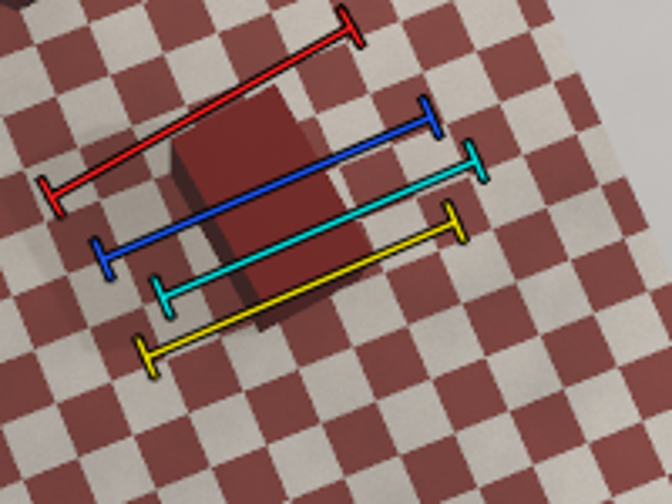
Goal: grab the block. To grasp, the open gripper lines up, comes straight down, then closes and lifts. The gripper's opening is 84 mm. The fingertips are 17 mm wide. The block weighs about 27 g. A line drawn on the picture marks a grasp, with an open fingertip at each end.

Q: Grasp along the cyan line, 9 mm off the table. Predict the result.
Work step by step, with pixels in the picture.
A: Open fingertips: [162, 297] and [475, 160]
Way in: clear.
The fingers overlap it by 13 mm from their tips.
Width at the pads: 29 mm
Once gripped, the pads press on it head-on.
Weight: about 27 g
Center of mass: [267, 211], 9 mm horizontally from the middle of where it's gripped
The pads can hold that.
Answer: It's held firmly, and lifts cleanly.
